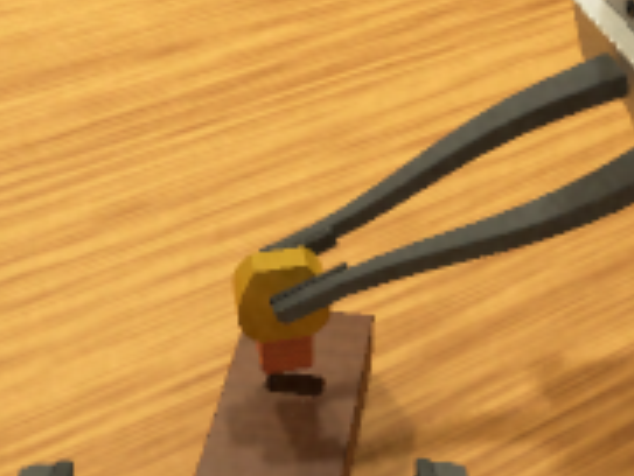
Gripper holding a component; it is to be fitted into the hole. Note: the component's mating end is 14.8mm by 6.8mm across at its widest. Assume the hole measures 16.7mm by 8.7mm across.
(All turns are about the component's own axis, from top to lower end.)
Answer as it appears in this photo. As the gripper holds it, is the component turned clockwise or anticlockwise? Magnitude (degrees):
Clockwise, 5°

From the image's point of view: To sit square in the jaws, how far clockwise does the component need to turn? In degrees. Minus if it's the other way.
-5
